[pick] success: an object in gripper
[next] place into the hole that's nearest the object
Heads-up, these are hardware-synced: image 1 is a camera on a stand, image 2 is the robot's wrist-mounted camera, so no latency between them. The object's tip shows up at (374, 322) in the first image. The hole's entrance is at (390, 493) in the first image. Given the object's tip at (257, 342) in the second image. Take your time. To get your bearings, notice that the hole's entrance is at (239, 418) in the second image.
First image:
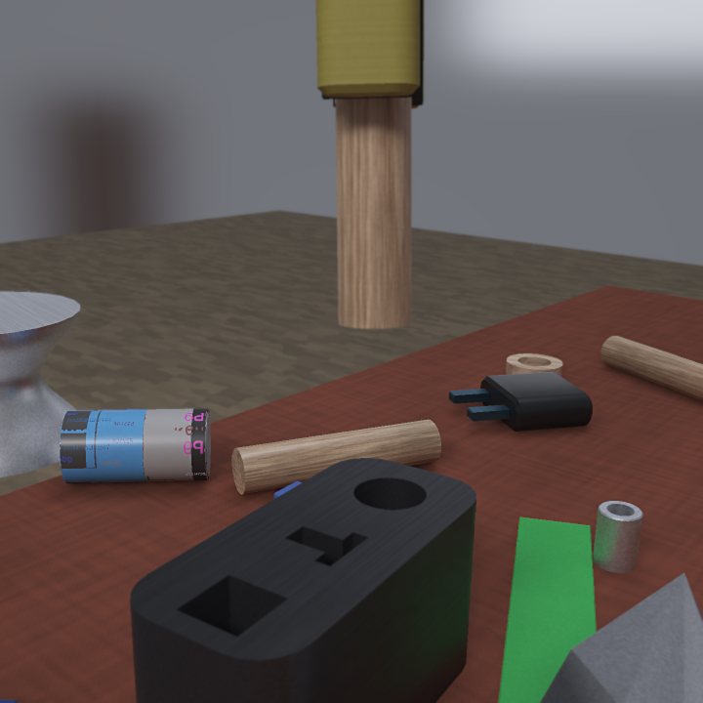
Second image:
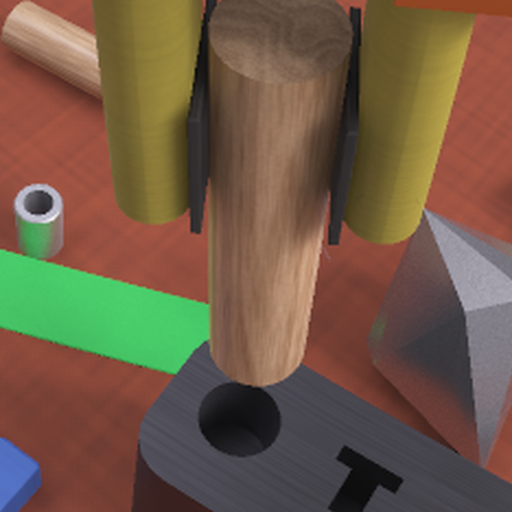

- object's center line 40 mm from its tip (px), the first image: (373, 140)
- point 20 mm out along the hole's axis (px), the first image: (392, 413)
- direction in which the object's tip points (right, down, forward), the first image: [0.01, 0.98, 0.18]
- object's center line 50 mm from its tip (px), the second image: (270, 170)
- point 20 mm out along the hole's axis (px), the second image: (252, 375)
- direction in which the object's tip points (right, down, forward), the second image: [-0.03, 0.62, 0.79]
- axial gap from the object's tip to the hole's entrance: 41.0 mm
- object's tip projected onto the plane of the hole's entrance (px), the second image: (230, 438)
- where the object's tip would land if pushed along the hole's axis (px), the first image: (370, 489)
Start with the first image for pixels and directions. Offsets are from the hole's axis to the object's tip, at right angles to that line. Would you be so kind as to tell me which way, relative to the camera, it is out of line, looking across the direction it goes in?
Away from the camera
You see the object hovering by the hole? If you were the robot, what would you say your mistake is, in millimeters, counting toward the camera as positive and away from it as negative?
-1.9 mm
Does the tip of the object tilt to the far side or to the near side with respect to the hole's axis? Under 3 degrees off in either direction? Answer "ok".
near side
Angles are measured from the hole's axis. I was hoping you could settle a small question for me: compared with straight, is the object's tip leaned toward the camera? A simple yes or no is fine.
Yes
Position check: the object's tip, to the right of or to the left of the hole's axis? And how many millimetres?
left, 4.7 mm
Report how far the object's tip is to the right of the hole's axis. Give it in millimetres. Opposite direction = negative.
-4.7
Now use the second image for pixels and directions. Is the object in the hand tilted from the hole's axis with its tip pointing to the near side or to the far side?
far side
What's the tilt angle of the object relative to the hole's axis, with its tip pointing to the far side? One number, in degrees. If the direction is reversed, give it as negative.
3
